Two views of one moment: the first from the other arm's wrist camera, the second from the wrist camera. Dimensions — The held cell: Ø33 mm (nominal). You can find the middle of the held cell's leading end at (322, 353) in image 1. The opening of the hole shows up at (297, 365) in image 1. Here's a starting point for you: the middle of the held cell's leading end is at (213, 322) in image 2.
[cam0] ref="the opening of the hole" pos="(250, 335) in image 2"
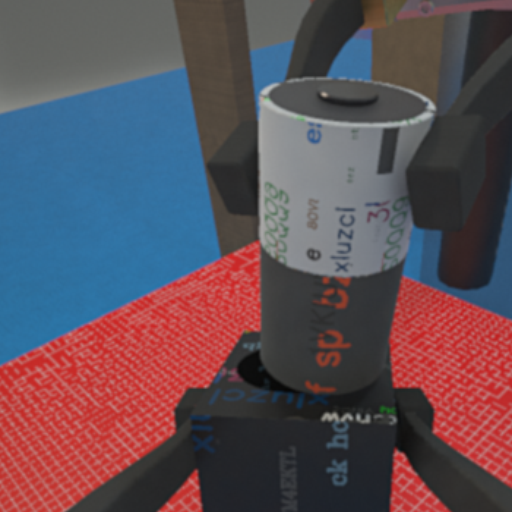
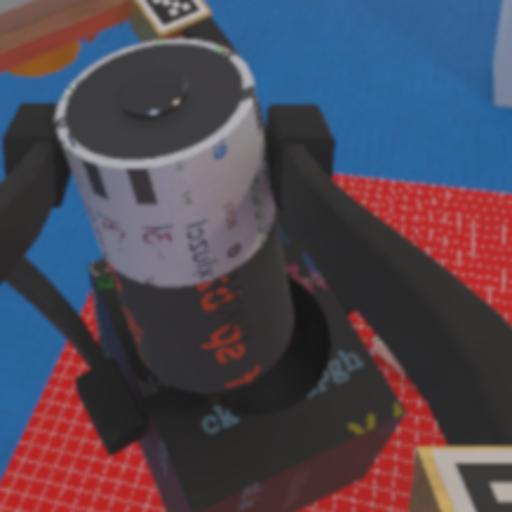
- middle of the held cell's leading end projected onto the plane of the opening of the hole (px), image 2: (212, 333)
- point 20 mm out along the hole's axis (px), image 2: (258, 292)

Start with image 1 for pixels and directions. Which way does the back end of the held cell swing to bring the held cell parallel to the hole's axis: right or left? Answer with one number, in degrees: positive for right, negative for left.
-4

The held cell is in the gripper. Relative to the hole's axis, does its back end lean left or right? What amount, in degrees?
4 degrees right

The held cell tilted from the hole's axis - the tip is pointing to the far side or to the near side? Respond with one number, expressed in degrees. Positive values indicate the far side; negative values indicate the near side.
16

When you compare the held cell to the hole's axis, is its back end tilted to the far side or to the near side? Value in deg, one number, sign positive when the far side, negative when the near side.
-16
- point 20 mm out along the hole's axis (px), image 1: (296, 295)
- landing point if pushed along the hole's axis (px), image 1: (322, 372)

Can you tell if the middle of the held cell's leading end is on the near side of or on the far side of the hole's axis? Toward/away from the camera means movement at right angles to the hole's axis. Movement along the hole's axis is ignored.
near side

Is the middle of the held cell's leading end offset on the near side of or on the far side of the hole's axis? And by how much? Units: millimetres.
4 mm to the near side

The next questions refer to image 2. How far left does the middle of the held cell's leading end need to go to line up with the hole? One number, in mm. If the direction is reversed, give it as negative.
-8

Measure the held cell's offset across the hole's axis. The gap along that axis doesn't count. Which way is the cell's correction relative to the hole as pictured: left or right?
Right
